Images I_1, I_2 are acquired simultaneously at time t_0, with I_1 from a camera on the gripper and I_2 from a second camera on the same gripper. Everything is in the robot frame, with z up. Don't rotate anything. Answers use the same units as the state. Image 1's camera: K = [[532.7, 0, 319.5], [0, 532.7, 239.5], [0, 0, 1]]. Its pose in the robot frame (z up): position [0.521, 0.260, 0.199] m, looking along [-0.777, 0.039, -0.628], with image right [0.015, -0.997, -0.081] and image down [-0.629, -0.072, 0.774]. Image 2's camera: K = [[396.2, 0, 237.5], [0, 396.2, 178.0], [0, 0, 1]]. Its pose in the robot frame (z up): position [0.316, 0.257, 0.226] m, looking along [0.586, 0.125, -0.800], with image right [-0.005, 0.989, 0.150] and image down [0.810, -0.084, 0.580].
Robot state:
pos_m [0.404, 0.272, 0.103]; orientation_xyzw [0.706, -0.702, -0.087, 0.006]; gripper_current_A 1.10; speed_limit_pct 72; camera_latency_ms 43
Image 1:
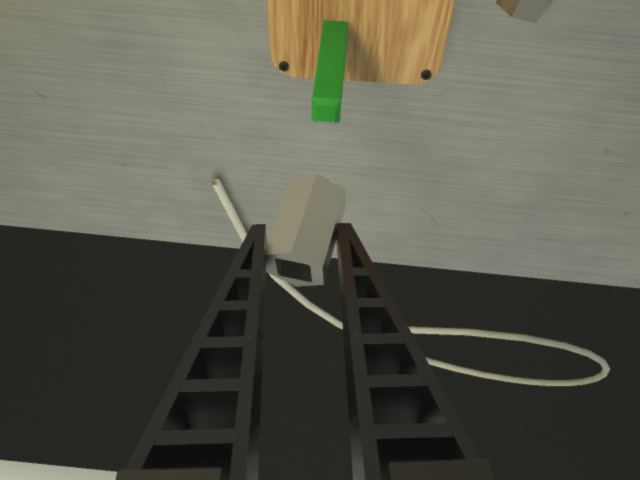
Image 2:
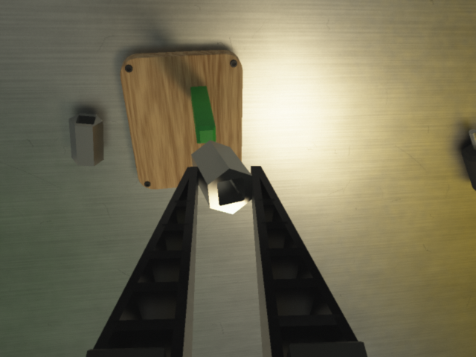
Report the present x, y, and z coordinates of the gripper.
[0.404, 0.272, 0.103]
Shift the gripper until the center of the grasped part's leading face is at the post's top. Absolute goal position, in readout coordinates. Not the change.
[0.410, 0.272, 0.072]
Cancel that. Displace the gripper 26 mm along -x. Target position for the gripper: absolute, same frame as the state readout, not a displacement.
[0.378, 0.272, 0.103]
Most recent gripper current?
1.10 A
